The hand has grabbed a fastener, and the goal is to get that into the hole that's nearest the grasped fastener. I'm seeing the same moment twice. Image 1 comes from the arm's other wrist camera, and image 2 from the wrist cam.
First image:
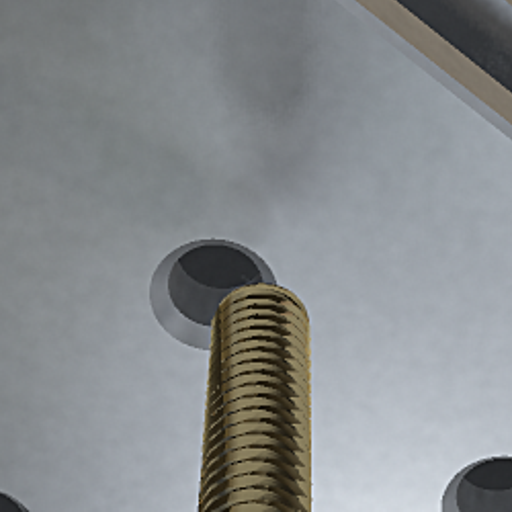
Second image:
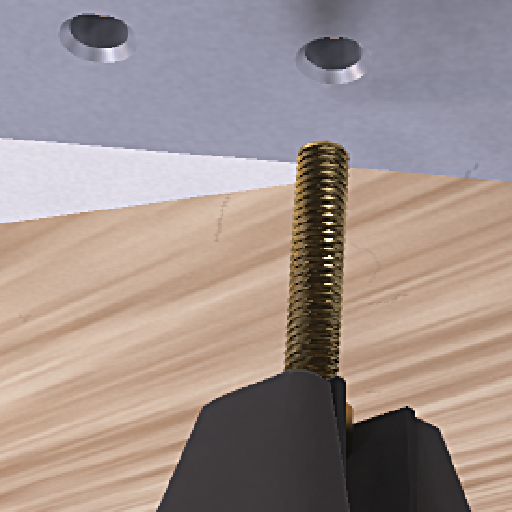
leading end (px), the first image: (261,322)
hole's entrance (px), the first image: (214,295)
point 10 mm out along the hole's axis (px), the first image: (188,450)
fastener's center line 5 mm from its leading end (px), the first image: (258,403)
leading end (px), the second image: (323,153)
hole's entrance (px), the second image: (333,61)
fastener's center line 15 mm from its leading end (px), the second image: (313,339)
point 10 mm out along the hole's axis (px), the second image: (332,179)
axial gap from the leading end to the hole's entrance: 6 mm
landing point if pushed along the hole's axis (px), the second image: (324,89)
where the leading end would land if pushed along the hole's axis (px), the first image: (270,244)

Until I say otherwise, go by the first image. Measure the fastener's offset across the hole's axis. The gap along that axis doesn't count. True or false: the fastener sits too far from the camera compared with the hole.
False

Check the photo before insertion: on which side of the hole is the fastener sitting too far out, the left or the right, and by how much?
The right, 2 mm
